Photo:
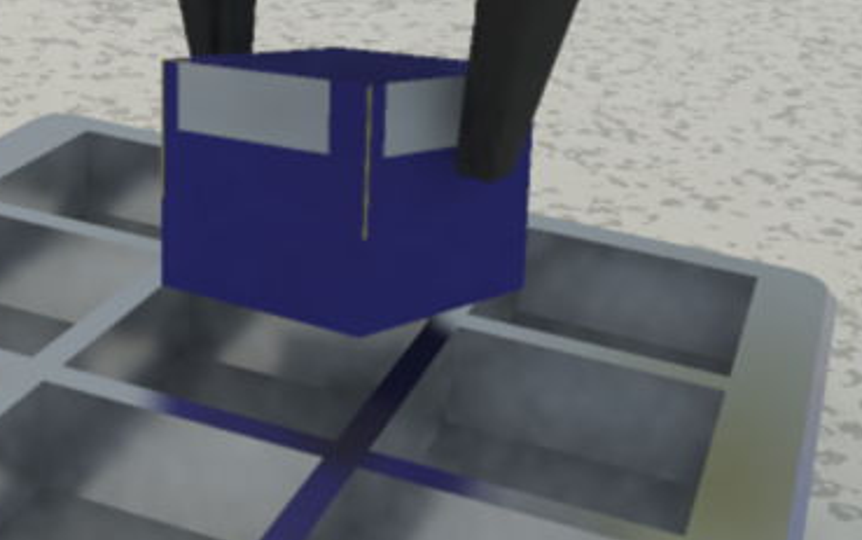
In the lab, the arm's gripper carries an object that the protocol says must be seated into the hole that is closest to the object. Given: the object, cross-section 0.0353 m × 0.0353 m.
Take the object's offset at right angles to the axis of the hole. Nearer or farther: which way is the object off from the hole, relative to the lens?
Farther
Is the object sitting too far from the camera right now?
Yes
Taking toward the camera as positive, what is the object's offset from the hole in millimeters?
-9 mm
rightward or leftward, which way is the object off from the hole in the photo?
rightward
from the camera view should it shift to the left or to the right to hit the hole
to the left
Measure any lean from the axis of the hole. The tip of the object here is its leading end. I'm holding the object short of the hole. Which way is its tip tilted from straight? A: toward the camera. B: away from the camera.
A
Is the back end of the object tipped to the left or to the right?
left
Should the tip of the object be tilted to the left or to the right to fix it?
The tip should be tilted to the left.
